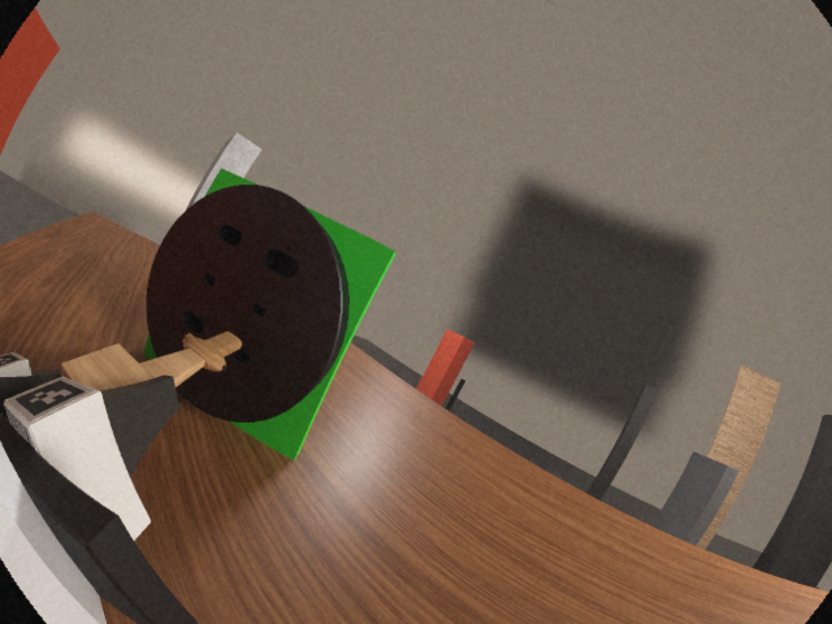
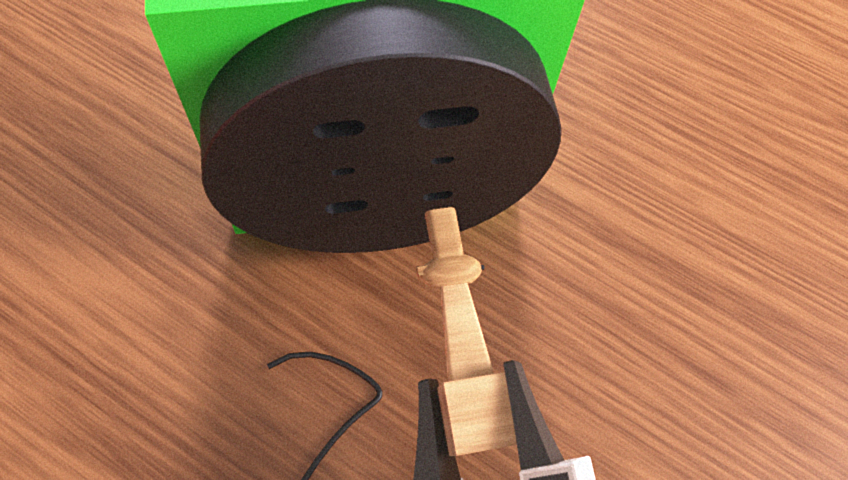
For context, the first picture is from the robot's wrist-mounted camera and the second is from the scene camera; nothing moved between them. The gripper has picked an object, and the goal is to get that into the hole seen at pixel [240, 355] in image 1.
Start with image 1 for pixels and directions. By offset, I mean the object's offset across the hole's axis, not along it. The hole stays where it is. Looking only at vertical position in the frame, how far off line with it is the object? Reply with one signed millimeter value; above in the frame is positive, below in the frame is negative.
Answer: +7.8 mm
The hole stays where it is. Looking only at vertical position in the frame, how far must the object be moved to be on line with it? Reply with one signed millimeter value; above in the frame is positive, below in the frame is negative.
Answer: -7.8 mm
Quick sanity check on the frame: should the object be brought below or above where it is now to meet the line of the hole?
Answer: Below
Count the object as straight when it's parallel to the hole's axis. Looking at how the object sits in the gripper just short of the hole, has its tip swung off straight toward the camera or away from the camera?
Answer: Its tip has swung 5° toward the camera.
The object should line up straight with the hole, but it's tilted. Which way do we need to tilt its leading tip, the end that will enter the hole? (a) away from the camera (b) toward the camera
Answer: a
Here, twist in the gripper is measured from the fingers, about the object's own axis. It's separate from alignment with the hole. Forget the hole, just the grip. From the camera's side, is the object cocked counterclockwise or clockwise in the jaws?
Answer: clockwise
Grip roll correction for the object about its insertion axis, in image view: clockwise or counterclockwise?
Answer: counterclockwise
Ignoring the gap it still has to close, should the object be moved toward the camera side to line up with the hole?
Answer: No
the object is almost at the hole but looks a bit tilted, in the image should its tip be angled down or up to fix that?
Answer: its tip should be angled down.
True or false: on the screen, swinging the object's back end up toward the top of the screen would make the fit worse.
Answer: False
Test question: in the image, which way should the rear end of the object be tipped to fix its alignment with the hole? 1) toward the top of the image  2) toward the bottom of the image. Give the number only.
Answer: 1
